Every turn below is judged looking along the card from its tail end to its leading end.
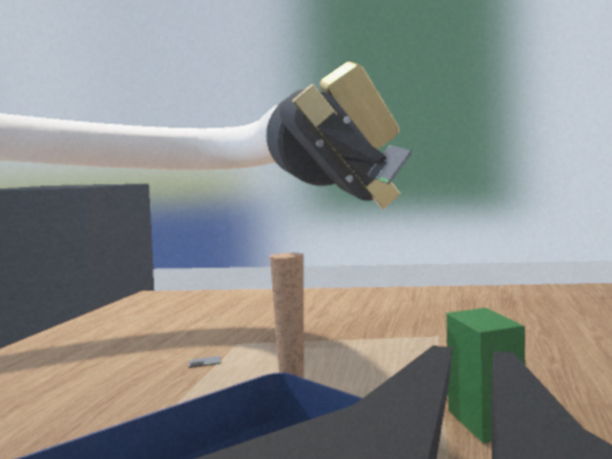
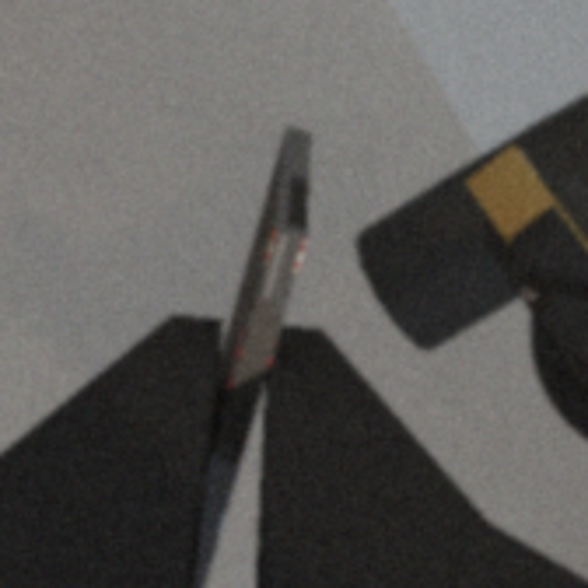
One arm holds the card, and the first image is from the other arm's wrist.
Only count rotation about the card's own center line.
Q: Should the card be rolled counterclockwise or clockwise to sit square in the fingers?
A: Counterclockwise

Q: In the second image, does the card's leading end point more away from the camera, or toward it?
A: Away
